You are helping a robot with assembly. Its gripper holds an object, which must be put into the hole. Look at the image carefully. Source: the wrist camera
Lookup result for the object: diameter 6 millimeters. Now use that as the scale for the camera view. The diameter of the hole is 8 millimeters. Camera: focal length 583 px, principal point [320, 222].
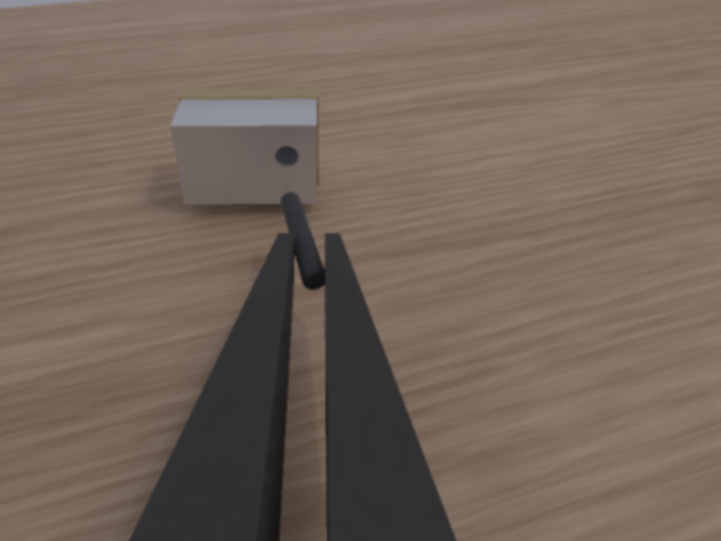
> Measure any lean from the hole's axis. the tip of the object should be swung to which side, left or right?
right

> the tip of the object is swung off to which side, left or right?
left

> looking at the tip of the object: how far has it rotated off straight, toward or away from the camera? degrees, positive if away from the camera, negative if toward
+11°

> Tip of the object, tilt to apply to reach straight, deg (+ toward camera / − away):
11°
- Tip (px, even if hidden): [289, 200]
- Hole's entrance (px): [286, 156]
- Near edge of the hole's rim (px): [287, 146]
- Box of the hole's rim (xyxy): [275, 146, 298, 166]
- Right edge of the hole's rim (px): [298, 157]
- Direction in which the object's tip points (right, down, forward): [-0.18, -0.45, 0.87]
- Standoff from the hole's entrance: 26.1 mm
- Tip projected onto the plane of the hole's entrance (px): [292, 155]
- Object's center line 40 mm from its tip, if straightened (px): [284, 294]
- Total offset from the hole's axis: 2.0 mm
